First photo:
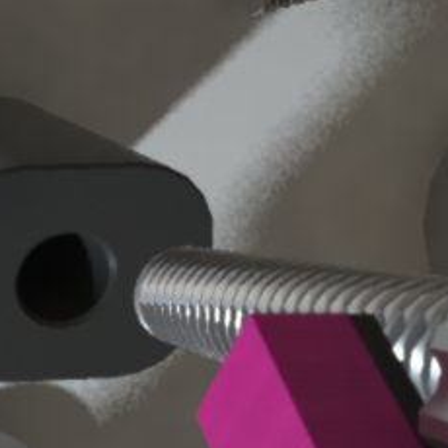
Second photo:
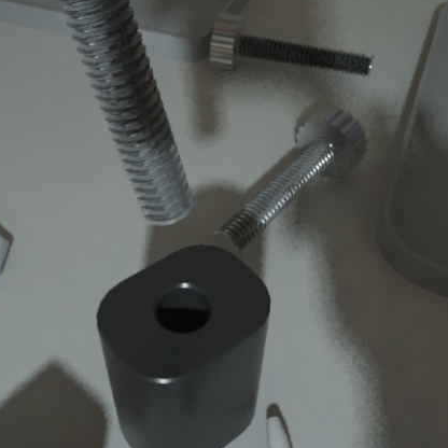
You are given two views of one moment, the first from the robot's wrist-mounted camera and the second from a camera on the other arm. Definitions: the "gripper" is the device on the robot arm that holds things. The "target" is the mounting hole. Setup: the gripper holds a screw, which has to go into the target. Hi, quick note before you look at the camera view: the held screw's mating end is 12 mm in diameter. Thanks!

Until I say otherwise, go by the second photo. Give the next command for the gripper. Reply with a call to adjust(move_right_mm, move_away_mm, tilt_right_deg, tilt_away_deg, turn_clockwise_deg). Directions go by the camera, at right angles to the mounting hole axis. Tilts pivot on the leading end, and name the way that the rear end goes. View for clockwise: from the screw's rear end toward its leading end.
adjust(2.3, -6.9, 13, -8, 0)
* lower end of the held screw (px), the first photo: x=182, y=295
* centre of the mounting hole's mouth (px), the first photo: x=66, y=279
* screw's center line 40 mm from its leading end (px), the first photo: x=378, y=340
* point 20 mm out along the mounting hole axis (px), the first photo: x=130, y=329
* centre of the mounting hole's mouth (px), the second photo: x=183, y=307
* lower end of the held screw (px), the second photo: x=168, y=209
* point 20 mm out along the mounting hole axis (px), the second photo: x=181, y=254
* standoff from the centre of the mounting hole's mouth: 27 mm
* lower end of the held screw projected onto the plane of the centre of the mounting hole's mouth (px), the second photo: x=173, y=285
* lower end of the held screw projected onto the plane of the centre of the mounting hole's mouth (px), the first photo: x=84, y=231

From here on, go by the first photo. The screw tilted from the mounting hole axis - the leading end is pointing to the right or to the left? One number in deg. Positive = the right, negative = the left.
7
